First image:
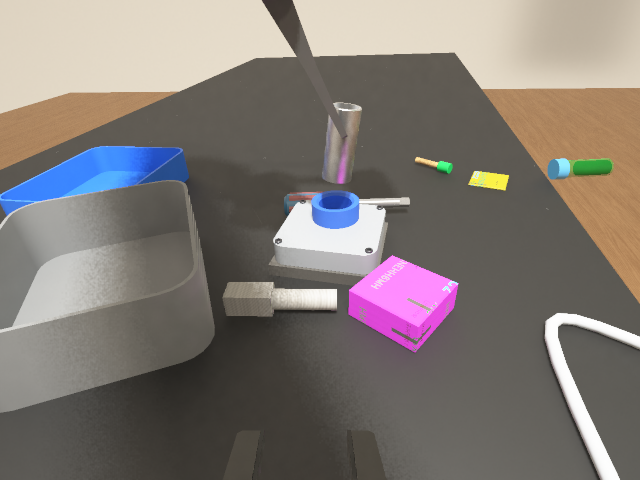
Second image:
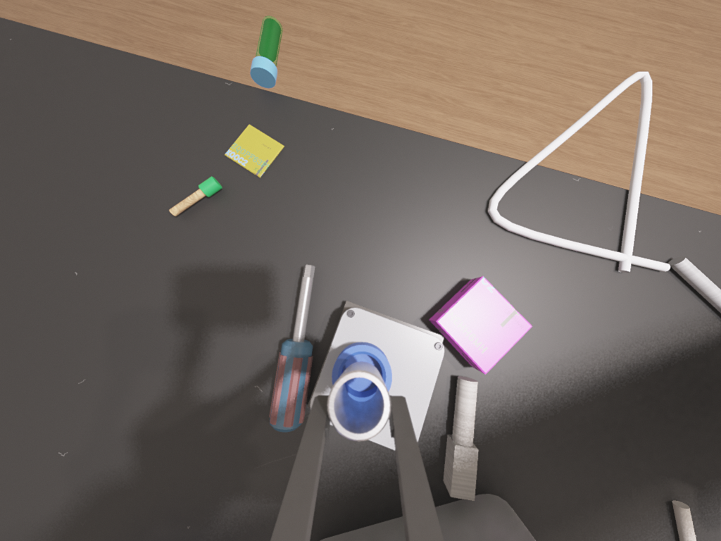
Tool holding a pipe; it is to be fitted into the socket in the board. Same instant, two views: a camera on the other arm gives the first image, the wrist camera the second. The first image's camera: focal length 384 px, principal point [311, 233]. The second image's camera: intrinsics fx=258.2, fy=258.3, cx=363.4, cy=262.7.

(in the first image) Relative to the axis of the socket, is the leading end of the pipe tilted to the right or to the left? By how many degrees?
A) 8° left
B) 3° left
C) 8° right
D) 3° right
A
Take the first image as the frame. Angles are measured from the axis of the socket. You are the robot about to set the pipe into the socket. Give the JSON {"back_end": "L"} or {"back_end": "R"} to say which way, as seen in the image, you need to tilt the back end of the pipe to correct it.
{"back_end": "L"}
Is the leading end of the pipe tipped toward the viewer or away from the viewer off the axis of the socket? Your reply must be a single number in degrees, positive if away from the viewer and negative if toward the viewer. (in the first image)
-1
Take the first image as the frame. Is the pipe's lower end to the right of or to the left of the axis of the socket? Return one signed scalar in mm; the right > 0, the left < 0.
1.4
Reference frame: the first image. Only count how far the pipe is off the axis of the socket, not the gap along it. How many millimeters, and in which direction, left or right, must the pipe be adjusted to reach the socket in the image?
1.4 mm, left
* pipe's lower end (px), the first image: [336, 177]
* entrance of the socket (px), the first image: [335, 200]
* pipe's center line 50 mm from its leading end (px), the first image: [345, 113]
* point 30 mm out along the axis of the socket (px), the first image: [334, 165]
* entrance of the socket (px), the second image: [362, 376]
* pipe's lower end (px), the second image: [361, 383]
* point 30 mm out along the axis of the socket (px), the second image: [361, 391]
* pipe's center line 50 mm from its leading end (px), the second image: [359, 402]
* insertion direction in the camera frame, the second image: [0.00, 0.16, 0.99]
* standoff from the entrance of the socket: 19.9 mm
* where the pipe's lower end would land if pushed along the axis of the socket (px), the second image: [361, 374]
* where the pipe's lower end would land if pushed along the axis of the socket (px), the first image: [336, 200]
